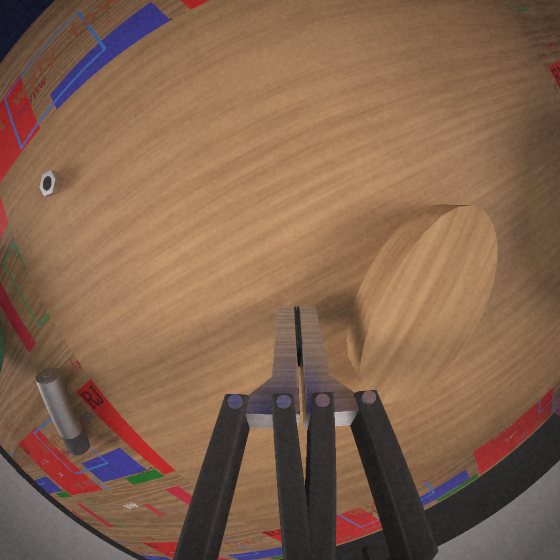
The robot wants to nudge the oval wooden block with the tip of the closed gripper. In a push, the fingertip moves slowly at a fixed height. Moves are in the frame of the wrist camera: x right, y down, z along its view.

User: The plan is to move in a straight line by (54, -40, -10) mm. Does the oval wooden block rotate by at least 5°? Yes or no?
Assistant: Yes

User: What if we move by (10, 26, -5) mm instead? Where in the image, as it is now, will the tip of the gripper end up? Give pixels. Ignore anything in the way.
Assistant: (320, 376)

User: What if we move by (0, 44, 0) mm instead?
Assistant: (295, 408)

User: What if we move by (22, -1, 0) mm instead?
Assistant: (345, 315)

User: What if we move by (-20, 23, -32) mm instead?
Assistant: (240, 395)
